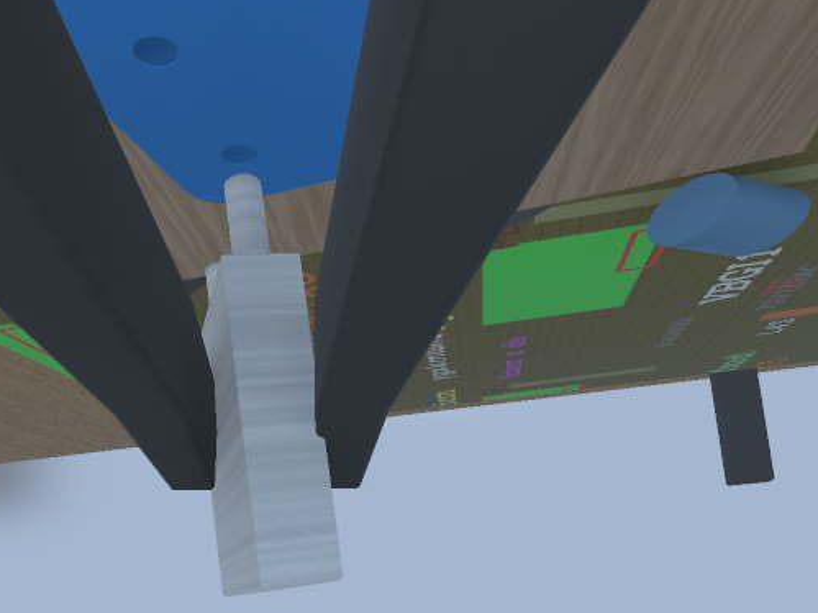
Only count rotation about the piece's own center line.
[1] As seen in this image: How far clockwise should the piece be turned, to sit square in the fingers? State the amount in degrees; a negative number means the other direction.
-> -13
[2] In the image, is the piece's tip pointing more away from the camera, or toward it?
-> Away
